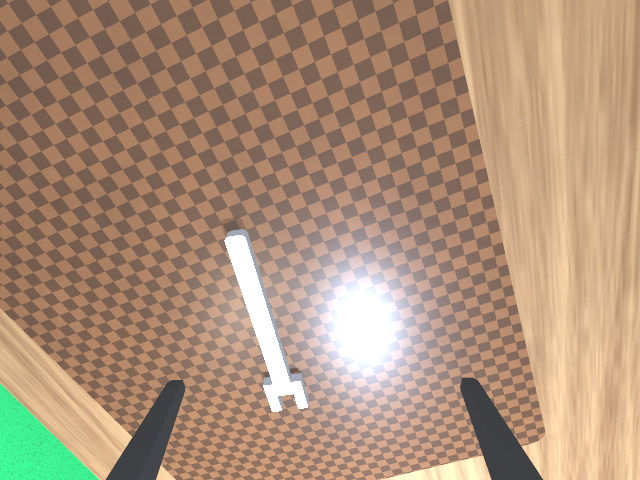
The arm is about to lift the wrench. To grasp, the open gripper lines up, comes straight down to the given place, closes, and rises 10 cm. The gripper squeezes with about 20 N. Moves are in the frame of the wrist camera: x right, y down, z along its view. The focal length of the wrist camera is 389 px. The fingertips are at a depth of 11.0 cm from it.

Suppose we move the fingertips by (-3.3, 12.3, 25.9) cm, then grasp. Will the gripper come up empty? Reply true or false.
true
